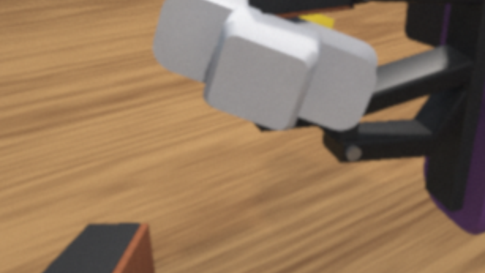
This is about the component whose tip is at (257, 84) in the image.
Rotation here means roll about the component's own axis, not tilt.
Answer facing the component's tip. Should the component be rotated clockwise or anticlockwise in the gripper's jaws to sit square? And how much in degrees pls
Anticlockwise, 17°
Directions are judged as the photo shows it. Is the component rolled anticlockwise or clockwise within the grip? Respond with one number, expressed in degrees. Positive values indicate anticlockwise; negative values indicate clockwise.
-17
